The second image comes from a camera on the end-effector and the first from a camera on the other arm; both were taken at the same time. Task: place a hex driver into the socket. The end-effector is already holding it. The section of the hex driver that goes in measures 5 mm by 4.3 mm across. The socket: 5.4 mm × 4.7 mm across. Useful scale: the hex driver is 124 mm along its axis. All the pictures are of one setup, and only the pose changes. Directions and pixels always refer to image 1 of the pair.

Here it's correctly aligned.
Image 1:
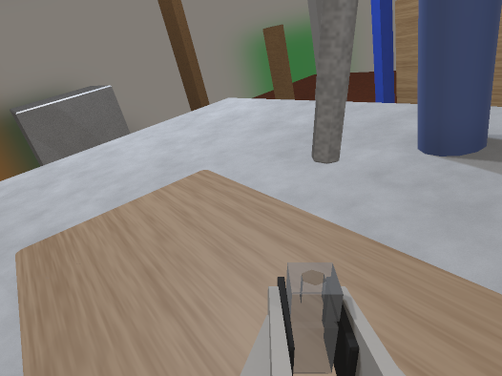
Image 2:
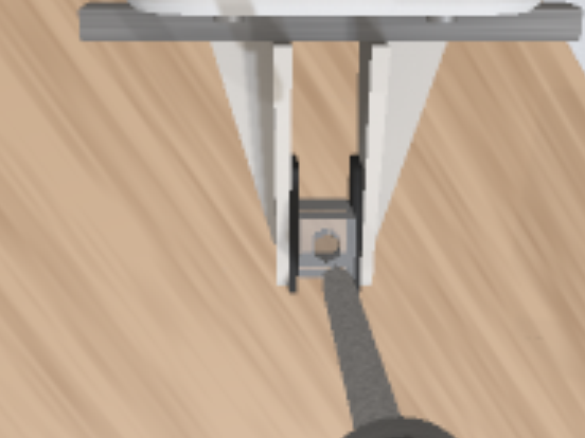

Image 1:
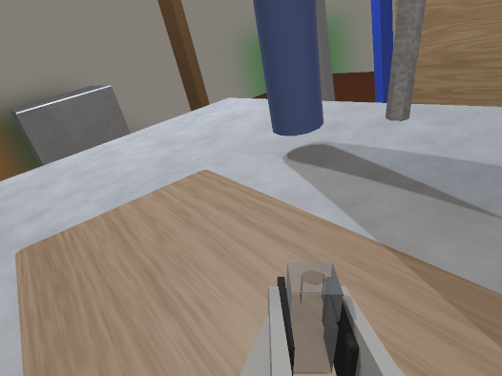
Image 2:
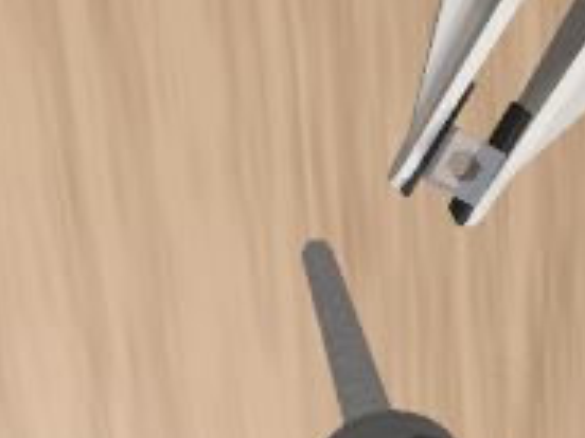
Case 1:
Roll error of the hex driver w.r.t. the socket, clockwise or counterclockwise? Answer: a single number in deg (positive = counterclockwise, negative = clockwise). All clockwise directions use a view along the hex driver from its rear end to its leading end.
4
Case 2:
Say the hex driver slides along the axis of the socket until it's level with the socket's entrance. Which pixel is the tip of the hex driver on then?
(377, 226)
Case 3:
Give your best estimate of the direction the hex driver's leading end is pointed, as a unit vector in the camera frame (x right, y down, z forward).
[0.05, 0.90, 0.44]
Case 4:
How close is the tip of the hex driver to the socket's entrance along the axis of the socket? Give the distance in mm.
28 mm

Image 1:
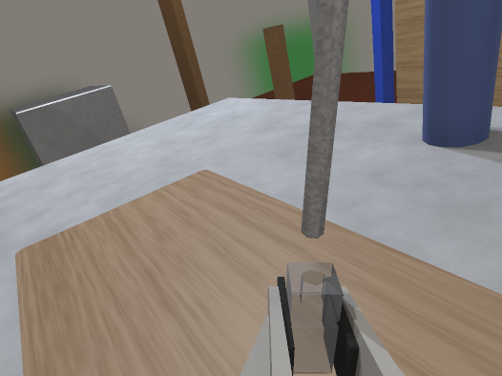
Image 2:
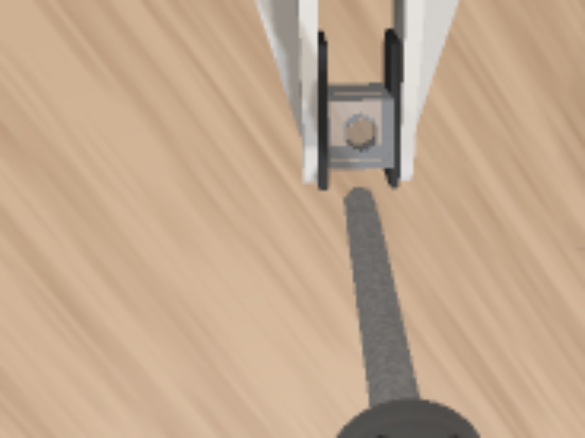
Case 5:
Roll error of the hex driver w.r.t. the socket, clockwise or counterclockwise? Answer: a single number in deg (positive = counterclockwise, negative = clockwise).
21
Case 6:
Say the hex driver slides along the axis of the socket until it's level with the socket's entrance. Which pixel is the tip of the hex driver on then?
(310, 252)
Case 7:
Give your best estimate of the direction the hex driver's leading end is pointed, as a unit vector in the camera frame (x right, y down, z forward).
[-0.02, 0.92, 0.39]
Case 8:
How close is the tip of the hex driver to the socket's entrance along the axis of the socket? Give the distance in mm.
5 mm

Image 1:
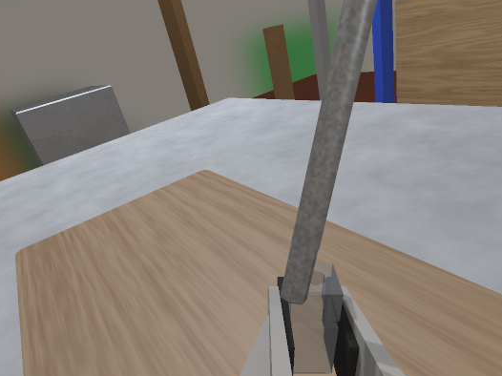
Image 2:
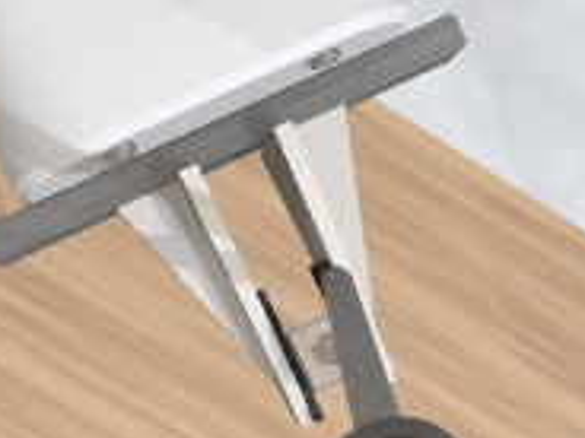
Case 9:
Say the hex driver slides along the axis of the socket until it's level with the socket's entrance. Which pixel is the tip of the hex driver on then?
(292, 308)
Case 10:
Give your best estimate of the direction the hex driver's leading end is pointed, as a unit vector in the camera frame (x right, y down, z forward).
[-0.19, 0.97, 0.18]
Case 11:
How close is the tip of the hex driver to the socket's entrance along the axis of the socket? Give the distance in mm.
2 mm

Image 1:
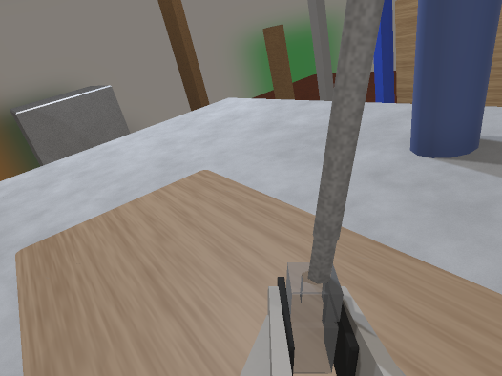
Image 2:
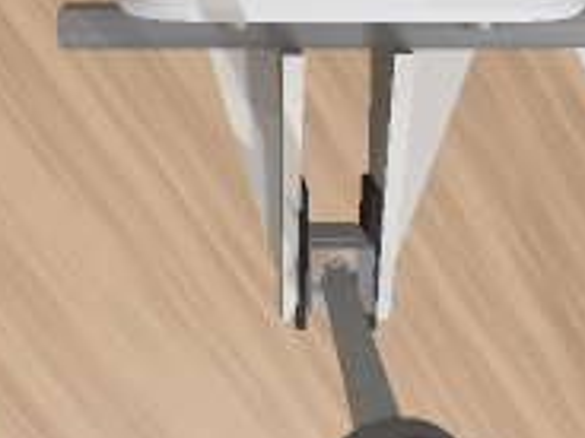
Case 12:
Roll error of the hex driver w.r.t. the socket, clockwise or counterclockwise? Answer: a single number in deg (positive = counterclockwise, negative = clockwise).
-15
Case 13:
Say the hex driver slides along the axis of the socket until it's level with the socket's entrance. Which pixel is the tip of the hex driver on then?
(318, 278)
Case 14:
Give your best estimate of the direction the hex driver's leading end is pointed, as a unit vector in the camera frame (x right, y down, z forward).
[-0.05, 0.88, 0.47]
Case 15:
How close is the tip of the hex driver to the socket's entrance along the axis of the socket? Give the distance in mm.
0 mm
